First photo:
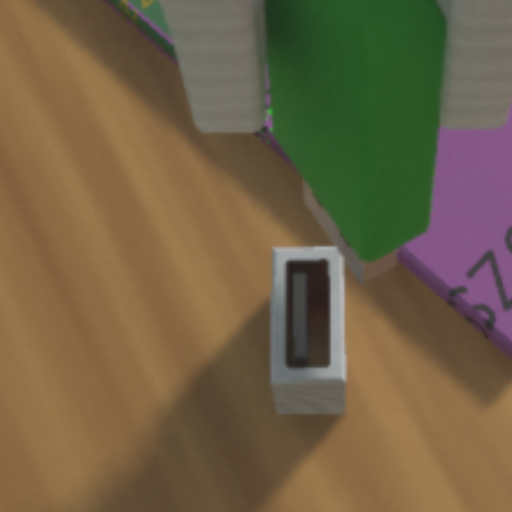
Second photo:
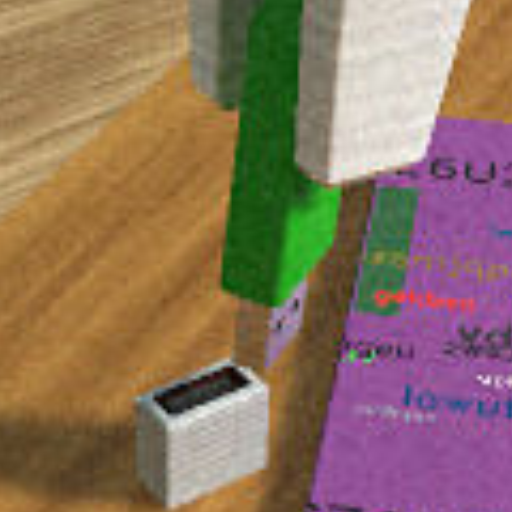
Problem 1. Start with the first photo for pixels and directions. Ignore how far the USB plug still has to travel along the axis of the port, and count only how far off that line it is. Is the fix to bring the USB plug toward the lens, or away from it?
Toward the lens, 6 mm.

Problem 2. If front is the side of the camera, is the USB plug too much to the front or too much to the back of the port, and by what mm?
Too much to the back, 6 mm.

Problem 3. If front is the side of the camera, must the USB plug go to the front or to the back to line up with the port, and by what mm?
To the front, 6 mm.

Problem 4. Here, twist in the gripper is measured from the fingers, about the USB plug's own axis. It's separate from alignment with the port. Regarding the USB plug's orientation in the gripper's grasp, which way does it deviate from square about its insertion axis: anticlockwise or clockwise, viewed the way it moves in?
Anticlockwise

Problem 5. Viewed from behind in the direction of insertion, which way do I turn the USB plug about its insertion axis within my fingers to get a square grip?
Clockwise

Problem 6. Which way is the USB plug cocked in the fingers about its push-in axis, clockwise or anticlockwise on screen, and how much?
anticlockwise, 31°

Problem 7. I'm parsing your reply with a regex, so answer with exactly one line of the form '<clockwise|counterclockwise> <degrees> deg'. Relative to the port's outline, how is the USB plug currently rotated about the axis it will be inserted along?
counterclockwise 31 deg

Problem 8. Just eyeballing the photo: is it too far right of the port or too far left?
It's too far right.

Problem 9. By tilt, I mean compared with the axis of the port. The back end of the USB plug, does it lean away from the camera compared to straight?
Yes

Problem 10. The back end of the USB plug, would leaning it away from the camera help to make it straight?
No

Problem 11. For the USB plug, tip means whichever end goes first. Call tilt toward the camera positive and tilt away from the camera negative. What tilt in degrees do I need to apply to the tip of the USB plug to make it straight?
-6°
